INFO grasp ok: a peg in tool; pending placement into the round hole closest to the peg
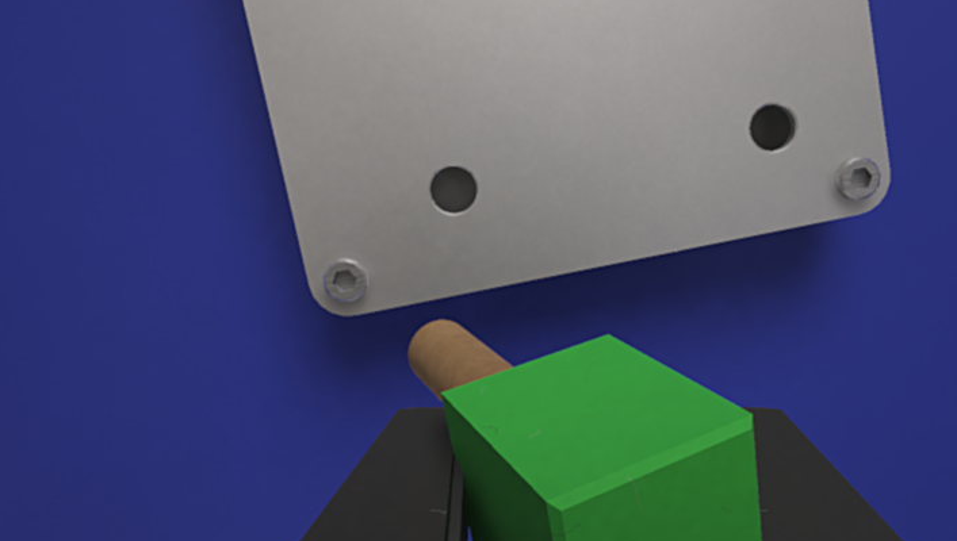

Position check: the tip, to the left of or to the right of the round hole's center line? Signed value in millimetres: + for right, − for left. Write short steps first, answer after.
Tip at (436, 348), round hole at (453, 189)
Gap along the axis ≈ 44.2 mm
Pushed straight in, it lands at (449, 285)
Its miss has a component of 5.4 px left
Scale that way ≈ 6.83 px/mm
Offset = 5.4 / 6.83 = 0.8 mm
=> -0.8
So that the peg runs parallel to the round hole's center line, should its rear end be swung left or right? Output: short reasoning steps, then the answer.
Tip at (436, 348)
30 mm back along its center line: (597, 494)
If it were straight, that would be at (414, 457)
The difference has a component of 183.8 px right
At about 16.59 px/mm, that's 183.8 / 16.59 = 11.1 mm
Its rear end leans asin(11.1 / 30) = 22° that way, so its tip points left
=> Left
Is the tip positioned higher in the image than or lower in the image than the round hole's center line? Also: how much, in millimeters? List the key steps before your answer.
Tip at (436, 348), round hole at (453, 189)
Gap along the axis ≈ 44.2 mm
Pushed straight in, it lands at (449, 285)
Its miss has a component of 95.5 px toward the bottom of the picture
Scale that way ≈ 6.79 px/mm
Offset = 95.5 / 6.79 = 14.1 mm
=> 14.1 mm lower
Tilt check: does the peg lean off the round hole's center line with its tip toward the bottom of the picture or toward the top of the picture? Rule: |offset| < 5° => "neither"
Up
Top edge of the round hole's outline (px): (453, 166)
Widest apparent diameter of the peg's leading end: 47 px
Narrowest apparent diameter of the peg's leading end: 41 px
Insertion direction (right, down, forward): [-0.07, -0.12, 0.99]
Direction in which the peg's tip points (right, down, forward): [-0.43, -0.23, 0.87]
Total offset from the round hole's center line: 14.1 mm
